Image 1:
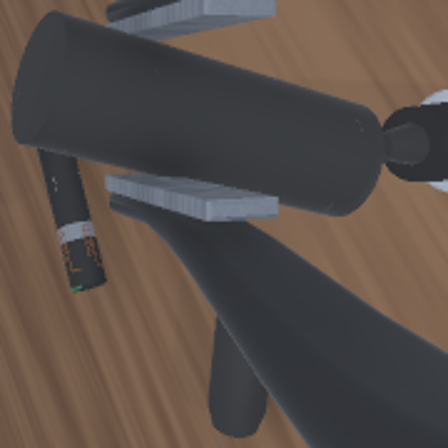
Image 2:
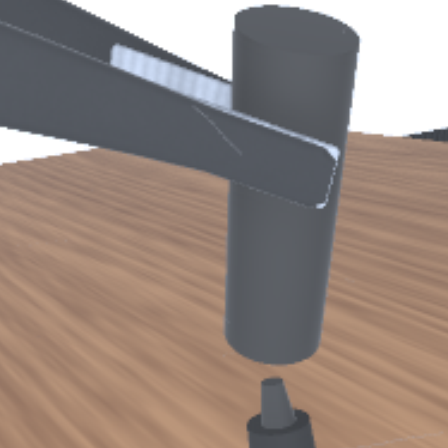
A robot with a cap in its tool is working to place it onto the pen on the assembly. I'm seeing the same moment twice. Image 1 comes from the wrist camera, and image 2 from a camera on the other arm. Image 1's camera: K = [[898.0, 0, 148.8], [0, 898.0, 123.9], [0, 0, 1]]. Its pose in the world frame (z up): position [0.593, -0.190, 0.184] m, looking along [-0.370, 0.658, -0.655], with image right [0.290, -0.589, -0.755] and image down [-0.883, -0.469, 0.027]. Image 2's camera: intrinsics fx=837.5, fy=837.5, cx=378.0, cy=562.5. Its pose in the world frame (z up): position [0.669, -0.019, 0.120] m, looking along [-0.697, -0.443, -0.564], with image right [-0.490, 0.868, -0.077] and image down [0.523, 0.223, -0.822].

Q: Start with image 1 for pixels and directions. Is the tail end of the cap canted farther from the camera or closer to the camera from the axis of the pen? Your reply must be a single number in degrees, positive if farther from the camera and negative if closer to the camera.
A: 13

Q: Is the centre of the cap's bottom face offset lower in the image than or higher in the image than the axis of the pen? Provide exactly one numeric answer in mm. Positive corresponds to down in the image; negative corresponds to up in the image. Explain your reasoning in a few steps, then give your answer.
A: Leading end at [345, 160], pen at [381, 146]
Gap along the axis ≈ 8.3 mm
Pushed straight on, it lands at [376, 157]
Its miss has a component of 10.8 px down in the image
Scale that way ≈ 6.11 px/mm
Offset = 10.8 / 6.11 = 1.8 mm
Answer: 1.8

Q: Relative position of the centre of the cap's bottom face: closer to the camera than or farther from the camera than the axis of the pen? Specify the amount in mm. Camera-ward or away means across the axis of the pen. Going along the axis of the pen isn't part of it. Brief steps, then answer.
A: Image 1: leading end at [345, 160], pen at [381, 146]
Image 2: leading end at [272, 336], pen at [272, 381]
Let g be the gap along the axis, d the offset away from image 1's camera, and s the offset downward in image 1
s ≈ 1.8 mm
In image 1 it looks 5.8 mm out along the axis: 0.57 g + 0.82 d - 0.01 s = 5.8
In image 2 it looks 8.3 mm out along the axis: 0.93 g - 0.04 d + 0.36 s = 8.3
Solving: g = 8.3 mm, d = 1.3 mm
Answer: farther, 1.3 mm

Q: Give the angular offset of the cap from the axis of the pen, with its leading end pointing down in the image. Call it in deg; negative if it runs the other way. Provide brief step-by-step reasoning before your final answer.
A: Leading end at [345, 160]
50 mm back along its center line: [55, 82]
If it were straight, that would be at [93, 182]
The difference has a component of 106.9 px up in the image
At about 7.81 px/mm, that's 106.9 / 7.81 = 13.7 mm
Its tail end leans asin(13.7 / 50) = 16° that way, so its leading end points down in the image
Answer: 16
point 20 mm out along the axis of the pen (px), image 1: [302, 152]
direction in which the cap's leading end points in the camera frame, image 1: [0.87, 0.23, 0.44]
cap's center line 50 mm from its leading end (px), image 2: [295, 49]
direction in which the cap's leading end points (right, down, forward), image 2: [-0.16, 0.64, 0.75]
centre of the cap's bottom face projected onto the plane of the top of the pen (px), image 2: [278, 377]

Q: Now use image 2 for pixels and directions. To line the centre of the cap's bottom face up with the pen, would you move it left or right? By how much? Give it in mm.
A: left, 1.4 mm

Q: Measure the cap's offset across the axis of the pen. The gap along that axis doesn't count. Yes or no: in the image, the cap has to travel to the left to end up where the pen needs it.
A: Yes
